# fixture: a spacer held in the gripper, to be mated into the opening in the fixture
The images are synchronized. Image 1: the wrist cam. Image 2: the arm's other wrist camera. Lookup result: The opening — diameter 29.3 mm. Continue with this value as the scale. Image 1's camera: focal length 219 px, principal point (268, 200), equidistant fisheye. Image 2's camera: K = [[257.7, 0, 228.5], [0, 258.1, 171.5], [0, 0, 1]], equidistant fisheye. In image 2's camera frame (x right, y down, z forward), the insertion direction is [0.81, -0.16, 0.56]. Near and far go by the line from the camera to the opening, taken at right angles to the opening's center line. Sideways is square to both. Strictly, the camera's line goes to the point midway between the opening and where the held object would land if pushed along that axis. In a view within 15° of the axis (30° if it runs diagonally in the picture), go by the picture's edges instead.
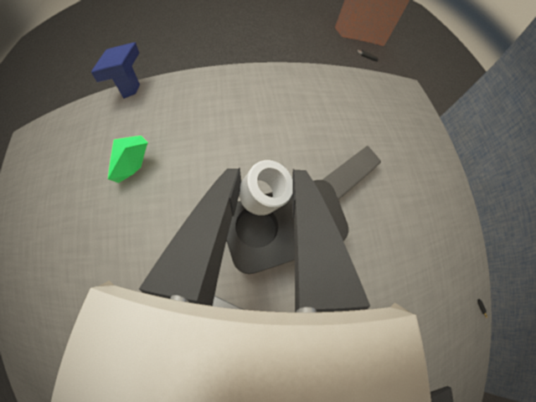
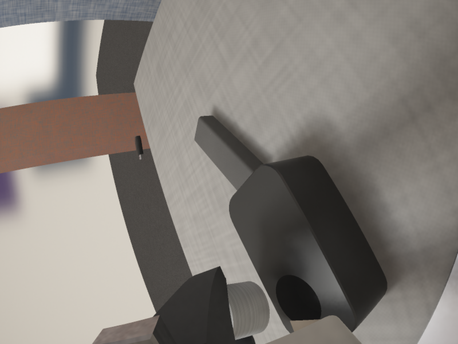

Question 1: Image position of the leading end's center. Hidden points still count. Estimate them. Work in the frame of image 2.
(251, 307)
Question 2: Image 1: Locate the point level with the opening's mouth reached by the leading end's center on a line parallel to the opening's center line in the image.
(258, 200)
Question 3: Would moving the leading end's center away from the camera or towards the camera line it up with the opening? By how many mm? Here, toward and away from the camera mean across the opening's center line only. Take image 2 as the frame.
15.6 mm towards
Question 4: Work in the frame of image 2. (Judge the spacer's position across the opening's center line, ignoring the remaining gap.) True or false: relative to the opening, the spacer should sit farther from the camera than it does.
False
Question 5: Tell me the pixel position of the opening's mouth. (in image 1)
(256, 226)
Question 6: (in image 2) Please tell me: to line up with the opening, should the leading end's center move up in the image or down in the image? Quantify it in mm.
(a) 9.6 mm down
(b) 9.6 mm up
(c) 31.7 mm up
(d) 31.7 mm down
a
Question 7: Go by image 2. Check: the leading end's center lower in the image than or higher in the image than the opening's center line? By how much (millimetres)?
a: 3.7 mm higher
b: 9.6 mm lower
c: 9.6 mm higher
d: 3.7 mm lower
c
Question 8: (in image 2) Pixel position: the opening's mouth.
(297, 301)
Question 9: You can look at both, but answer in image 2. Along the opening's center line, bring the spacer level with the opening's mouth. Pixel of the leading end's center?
(272, 295)
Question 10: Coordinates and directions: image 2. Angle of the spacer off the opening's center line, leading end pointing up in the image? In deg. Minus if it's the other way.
-13
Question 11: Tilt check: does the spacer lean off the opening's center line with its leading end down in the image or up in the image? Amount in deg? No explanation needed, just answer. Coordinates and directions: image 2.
13° down
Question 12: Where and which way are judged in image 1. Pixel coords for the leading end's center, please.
(259, 193)
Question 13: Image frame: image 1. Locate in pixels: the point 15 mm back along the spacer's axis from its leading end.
(268, 185)
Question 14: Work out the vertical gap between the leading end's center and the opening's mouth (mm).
13.9
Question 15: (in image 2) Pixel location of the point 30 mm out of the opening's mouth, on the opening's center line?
(248, 333)
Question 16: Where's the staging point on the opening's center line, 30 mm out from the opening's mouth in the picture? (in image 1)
(259, 215)
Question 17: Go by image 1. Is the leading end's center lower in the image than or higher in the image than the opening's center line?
Higher
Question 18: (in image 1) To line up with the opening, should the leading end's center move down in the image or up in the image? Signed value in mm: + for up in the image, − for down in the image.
-18.3
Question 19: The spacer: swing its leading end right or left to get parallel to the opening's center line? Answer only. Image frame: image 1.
Right
